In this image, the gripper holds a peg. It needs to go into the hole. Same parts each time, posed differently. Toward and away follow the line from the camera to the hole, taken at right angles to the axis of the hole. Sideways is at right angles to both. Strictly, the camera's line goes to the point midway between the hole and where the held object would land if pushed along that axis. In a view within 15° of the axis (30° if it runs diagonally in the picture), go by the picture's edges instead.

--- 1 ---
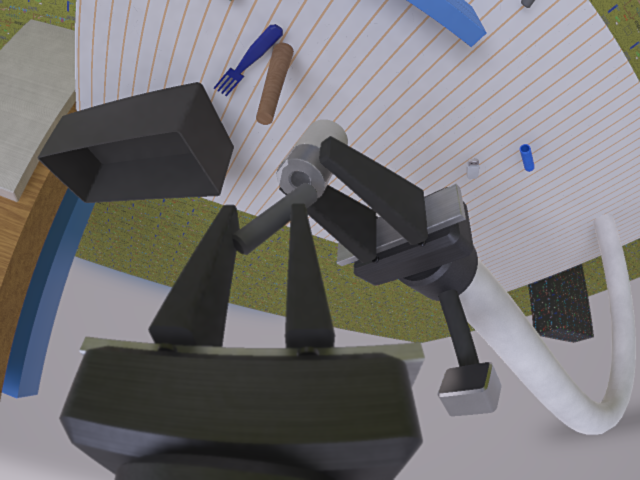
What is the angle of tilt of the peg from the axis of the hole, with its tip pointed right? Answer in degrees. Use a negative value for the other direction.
18.8

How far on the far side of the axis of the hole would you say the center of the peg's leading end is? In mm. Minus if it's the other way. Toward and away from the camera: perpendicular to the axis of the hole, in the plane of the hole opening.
-3.6

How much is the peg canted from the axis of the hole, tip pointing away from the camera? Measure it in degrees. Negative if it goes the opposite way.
-11.3

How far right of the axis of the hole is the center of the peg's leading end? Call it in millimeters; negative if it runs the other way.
6.8
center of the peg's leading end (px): (311, 191)
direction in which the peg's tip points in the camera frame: [0.66, -0.55, 0.52]

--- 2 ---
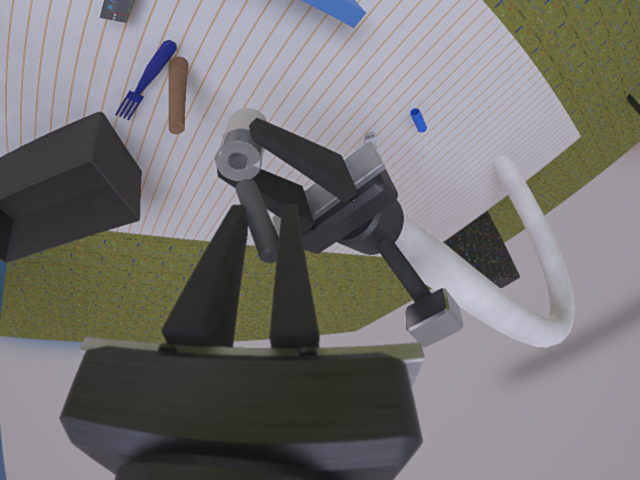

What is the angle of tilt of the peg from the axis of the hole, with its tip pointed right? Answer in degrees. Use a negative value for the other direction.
-20.8

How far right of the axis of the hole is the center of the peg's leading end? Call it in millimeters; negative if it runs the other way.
6.2
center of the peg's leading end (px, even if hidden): (245, 185)
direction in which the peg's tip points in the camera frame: [-0.36, -0.70, 0.61]

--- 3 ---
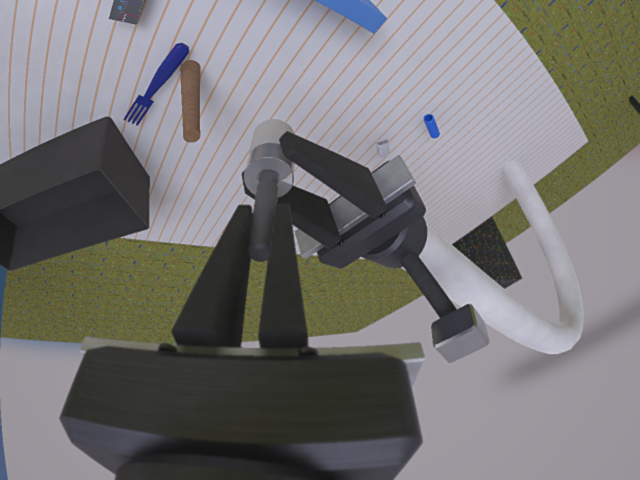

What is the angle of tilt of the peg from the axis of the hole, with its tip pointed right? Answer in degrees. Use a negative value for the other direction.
0.0

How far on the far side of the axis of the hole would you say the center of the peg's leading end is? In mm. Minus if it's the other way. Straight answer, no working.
0.0

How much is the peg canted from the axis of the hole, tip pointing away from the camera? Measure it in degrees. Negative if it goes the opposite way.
0.0

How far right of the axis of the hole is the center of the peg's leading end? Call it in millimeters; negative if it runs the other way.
0.0
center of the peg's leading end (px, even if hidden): (267, 186)
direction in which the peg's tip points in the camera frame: [-0.03, -0.67, 0.74]

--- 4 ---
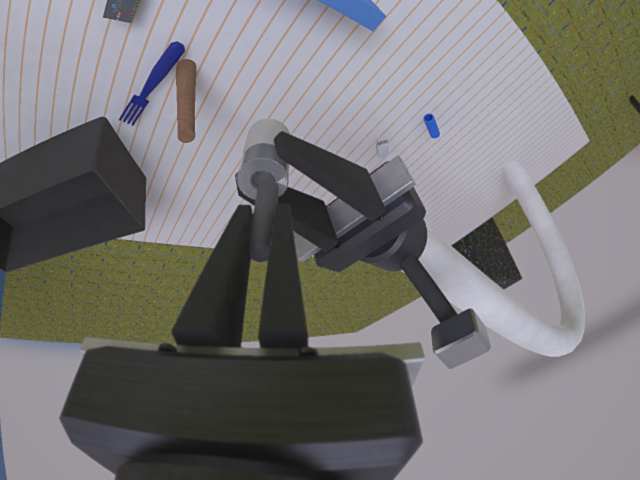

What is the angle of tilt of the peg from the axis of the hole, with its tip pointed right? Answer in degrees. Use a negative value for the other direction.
0.8

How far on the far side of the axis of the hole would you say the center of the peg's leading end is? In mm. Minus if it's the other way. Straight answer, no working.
2.4

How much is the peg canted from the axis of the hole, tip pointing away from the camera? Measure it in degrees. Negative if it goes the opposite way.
-0.4

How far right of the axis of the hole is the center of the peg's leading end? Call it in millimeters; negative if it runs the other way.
3.3
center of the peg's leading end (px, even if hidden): (268, 186)
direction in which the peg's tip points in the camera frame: [-0.01, -0.68, 0.74]

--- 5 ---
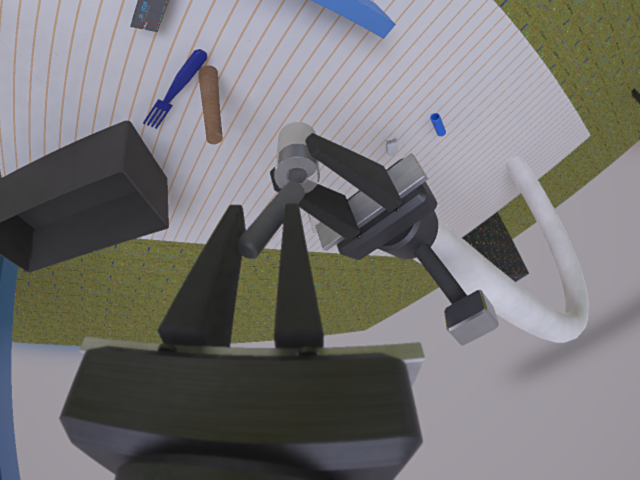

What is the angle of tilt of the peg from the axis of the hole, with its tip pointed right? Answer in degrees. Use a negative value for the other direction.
26.1

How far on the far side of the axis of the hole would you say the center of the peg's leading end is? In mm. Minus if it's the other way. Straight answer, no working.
-9.7

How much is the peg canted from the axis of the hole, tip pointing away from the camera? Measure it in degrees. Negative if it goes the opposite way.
-1.8

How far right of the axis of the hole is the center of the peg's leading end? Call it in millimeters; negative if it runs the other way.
-0.4
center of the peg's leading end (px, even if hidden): (296, 188)
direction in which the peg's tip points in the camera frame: [0.42, -0.62, 0.66]

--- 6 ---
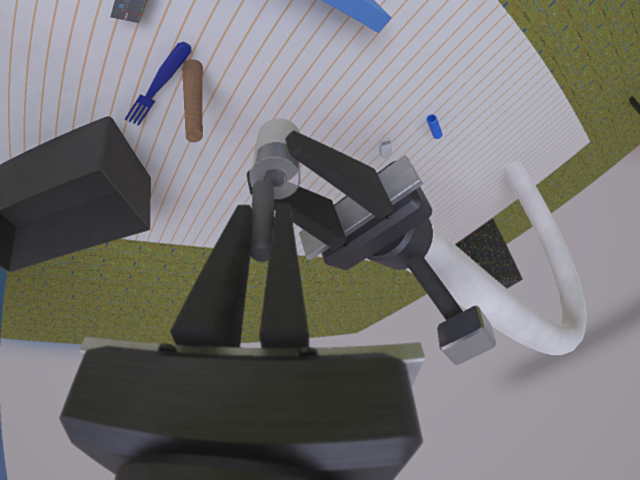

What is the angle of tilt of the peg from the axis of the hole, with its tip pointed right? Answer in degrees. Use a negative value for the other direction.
-4.1

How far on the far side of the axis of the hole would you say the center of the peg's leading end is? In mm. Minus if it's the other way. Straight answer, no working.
2.6

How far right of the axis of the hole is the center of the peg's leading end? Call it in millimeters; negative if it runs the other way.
-5.0
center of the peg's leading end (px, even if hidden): (263, 187)
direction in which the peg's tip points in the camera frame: [-0.10, -0.67, 0.73]

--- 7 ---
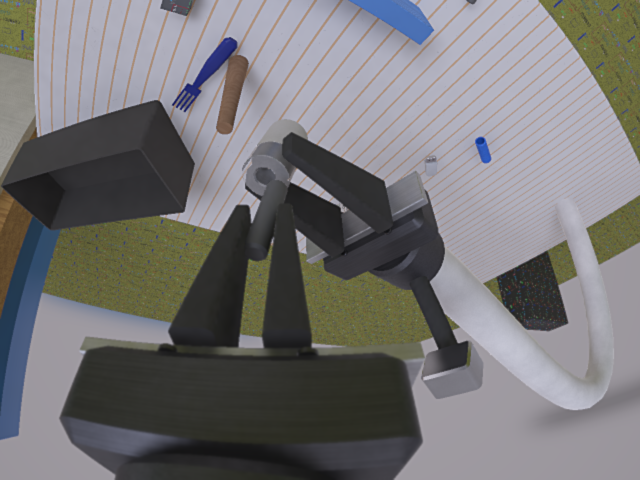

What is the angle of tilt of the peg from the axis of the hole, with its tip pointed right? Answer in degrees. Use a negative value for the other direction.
-4.1

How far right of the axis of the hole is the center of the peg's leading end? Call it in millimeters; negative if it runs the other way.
7.5
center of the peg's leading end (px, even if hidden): (277, 187)
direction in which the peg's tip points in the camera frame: [0.13, -0.66, 0.74]

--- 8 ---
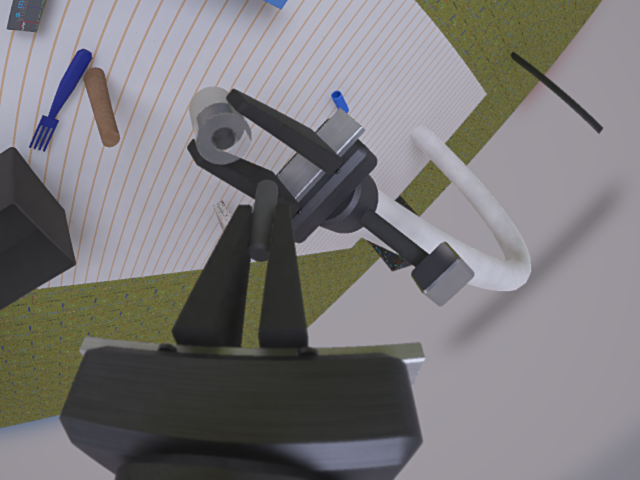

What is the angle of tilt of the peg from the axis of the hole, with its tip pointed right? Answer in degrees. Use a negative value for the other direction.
19.5

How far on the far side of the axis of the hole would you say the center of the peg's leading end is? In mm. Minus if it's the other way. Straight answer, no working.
30.1

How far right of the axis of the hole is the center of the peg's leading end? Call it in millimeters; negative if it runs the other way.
8.6
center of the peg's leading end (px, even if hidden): (267, 186)
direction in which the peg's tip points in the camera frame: [-0.03, -0.67, 0.74]
